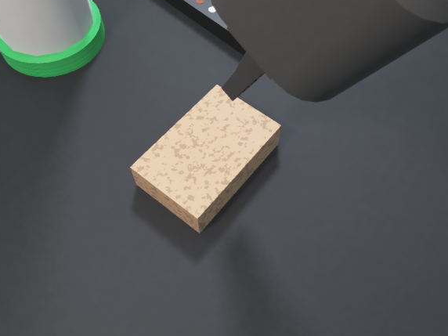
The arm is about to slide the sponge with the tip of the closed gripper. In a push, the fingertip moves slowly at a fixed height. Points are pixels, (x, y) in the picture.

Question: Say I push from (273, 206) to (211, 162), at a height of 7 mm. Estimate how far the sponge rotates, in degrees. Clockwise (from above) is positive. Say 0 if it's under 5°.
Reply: 0
